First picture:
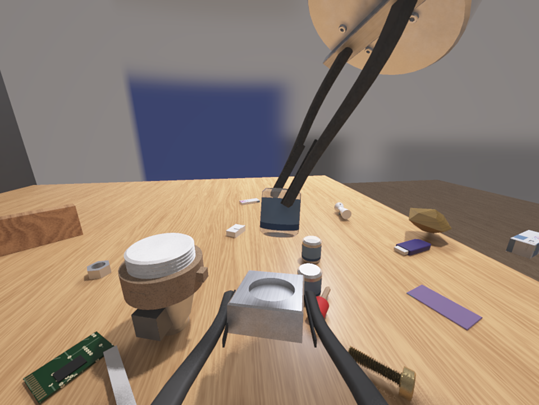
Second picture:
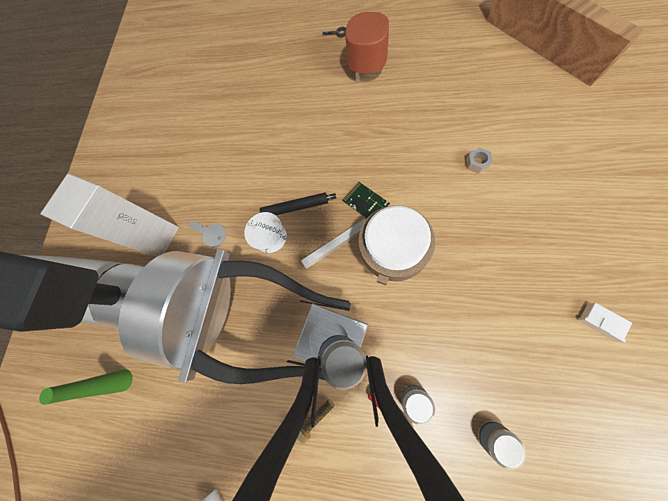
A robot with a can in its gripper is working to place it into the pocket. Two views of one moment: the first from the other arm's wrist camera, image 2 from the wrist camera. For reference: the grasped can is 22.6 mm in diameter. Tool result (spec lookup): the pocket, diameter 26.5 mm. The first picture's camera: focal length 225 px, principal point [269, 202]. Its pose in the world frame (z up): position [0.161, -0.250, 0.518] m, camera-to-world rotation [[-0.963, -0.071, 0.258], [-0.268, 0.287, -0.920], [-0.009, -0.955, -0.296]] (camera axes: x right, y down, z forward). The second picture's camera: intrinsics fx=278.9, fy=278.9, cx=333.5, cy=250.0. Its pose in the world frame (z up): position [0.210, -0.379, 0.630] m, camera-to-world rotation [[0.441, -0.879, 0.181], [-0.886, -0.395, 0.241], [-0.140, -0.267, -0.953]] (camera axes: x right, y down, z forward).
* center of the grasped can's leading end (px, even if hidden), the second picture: [337, 354]
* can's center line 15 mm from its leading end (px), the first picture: [280, 208]
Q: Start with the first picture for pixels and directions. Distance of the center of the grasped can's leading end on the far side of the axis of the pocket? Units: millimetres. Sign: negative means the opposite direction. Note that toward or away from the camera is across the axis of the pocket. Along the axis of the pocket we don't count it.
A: 5.5
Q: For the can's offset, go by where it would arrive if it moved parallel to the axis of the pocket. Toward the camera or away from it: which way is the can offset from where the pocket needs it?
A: Away
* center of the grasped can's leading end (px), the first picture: [278, 234]
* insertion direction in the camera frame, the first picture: [-0.02, 0.99, 0.12]
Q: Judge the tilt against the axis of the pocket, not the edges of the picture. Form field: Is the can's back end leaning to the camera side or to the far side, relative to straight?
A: The back end leans 6.0° to the far side.
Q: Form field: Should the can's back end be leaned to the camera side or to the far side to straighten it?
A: The back end should be leaned 6.0° to the camera side.
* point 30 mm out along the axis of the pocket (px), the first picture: [273, 237]
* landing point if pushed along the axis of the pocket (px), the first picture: [277, 283]
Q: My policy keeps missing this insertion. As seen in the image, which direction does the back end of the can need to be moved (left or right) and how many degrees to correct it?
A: Left, 2.0 degrees
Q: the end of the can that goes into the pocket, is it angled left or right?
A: left
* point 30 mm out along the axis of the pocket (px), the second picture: [329, 346]
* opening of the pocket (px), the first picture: [271, 288]
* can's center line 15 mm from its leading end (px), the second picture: [341, 360]
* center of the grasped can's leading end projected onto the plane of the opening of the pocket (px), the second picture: [335, 347]
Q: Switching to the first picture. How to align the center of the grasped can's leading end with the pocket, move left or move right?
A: left
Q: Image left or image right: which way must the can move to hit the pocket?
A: Image left
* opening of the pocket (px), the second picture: [328, 340]
